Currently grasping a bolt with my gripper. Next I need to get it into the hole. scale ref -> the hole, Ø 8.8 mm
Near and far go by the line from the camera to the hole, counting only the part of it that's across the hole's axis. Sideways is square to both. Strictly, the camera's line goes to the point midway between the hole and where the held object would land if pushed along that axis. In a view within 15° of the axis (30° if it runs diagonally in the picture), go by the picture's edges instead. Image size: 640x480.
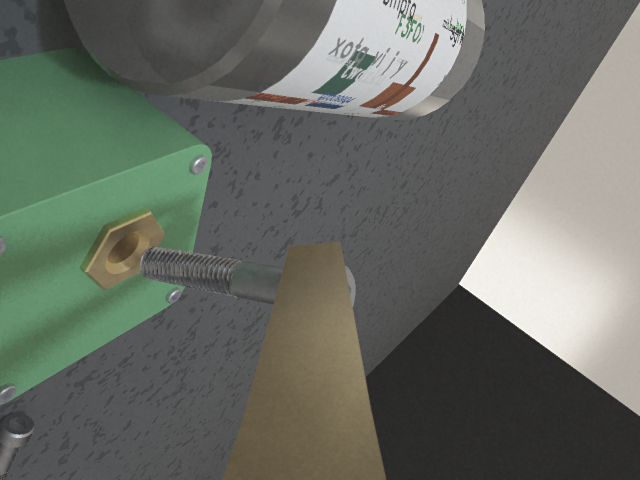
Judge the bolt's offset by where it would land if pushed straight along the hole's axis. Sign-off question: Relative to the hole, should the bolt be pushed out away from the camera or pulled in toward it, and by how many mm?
In toward the camera, 1 mm
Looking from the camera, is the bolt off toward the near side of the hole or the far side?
Far side
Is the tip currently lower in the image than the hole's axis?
no
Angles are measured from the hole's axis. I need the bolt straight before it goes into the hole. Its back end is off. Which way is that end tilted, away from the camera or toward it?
Toward the camera.
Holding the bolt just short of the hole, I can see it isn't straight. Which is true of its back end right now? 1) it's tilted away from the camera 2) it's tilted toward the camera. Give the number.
2
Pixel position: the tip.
[151, 262]
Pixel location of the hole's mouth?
[128, 252]
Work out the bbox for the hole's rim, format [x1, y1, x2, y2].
[112, 237, 143, 267]
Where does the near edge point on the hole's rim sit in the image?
[120, 245]
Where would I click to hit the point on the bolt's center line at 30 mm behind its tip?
[257, 282]
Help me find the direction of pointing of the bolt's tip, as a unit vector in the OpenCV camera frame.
[-0.87, -0.12, 0.48]
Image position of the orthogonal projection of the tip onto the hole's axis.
[143, 266]
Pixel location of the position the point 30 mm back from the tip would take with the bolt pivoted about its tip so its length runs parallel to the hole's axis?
[243, 345]
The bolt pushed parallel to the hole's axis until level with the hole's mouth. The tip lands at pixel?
[136, 248]
